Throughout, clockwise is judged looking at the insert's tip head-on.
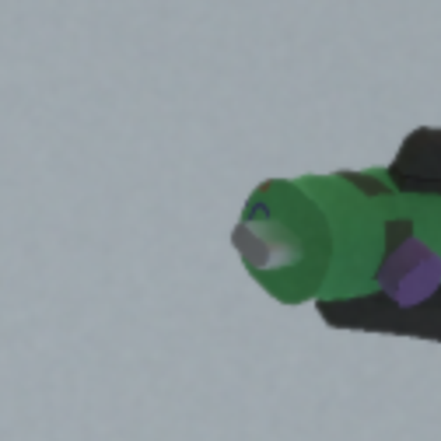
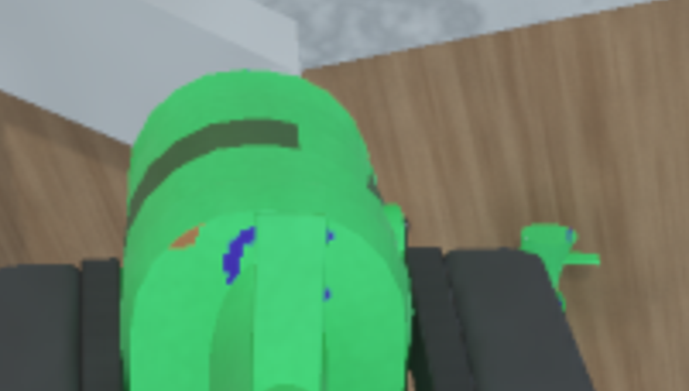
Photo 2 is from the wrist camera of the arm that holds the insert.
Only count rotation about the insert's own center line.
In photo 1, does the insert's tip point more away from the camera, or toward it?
toward
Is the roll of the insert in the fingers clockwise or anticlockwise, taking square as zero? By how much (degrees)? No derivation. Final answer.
anticlockwise, 3 deg
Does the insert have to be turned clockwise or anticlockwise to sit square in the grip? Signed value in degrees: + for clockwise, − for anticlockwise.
3
